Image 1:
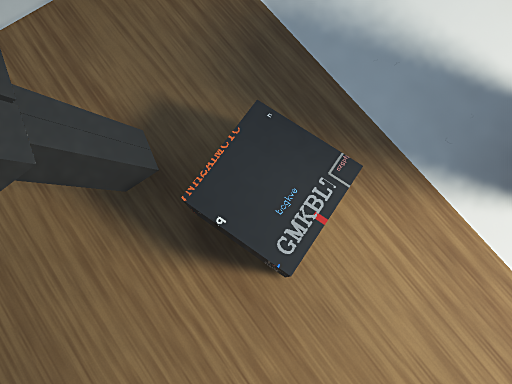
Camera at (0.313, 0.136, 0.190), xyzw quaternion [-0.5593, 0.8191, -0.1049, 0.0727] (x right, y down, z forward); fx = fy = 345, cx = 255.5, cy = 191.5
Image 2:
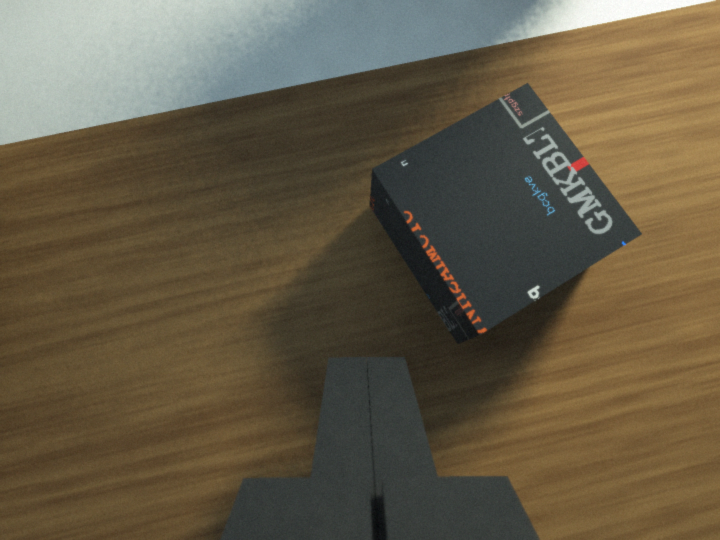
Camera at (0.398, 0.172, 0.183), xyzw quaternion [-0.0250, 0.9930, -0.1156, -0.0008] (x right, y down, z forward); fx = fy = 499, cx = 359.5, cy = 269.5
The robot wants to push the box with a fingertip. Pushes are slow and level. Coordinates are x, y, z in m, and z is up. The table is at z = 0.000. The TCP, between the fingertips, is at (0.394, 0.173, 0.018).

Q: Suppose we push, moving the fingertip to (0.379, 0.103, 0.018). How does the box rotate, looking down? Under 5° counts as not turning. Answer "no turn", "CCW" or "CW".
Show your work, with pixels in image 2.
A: The push goes from (366, 391) to (418, 189).
In image 2, it goes mostly up.
The center of mass is at (491, 218).
The push's line passes left of the center of mass.
Pushing up, left of the center of mass, turns it clockwise.
Answer: CW

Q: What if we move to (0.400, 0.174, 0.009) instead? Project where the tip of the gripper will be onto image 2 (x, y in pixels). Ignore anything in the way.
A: (349, 394)
